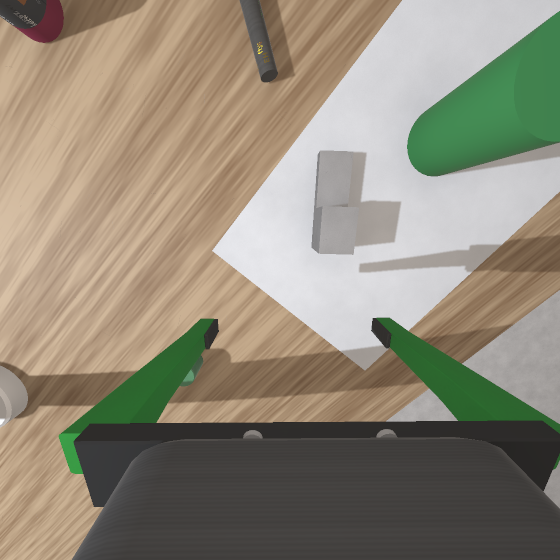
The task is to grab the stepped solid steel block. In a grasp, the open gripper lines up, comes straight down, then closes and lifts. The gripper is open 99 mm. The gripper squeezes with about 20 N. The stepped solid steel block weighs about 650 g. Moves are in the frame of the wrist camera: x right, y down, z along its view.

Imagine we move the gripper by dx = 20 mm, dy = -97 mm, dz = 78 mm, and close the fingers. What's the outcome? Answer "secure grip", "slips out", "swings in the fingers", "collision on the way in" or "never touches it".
secure grip
